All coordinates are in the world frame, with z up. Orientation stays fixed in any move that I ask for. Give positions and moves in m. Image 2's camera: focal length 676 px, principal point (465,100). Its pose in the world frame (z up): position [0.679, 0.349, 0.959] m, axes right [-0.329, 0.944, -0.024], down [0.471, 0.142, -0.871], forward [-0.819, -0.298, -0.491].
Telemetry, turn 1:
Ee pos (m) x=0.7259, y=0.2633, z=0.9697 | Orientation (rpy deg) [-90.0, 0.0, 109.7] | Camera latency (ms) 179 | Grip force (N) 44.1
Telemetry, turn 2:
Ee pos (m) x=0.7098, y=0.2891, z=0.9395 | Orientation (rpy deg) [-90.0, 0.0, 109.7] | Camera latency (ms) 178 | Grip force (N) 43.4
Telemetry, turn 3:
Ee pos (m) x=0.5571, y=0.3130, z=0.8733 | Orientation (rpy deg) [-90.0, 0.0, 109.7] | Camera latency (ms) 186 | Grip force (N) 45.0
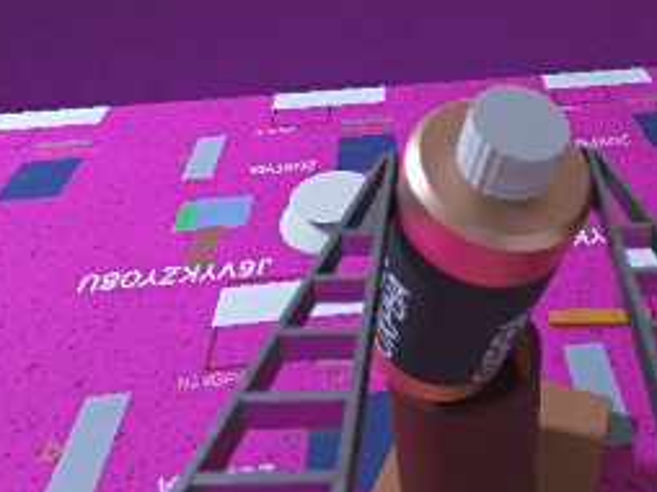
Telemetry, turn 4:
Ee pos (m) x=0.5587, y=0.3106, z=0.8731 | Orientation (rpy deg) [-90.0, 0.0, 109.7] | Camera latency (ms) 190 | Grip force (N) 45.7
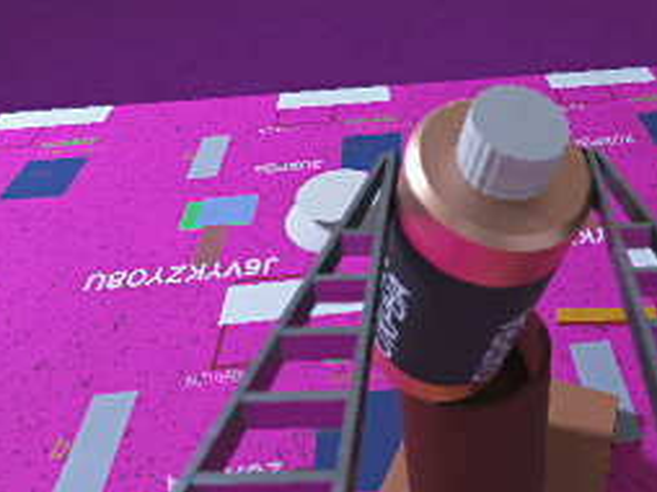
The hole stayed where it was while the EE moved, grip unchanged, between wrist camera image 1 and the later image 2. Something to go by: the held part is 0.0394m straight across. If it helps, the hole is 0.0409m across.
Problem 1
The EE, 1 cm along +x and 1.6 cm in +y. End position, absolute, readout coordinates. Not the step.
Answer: x=0.5687, y=0.3266, z=0.8731
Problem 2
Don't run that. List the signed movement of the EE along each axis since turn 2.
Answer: x=-0.1511, y=0.0215, z=-0.0664
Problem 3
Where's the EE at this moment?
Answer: x=0.5587, y=0.3106, z=0.8731
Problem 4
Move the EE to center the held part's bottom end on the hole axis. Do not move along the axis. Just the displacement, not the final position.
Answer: x=-0.0085, y=0.0077, z=0.0000
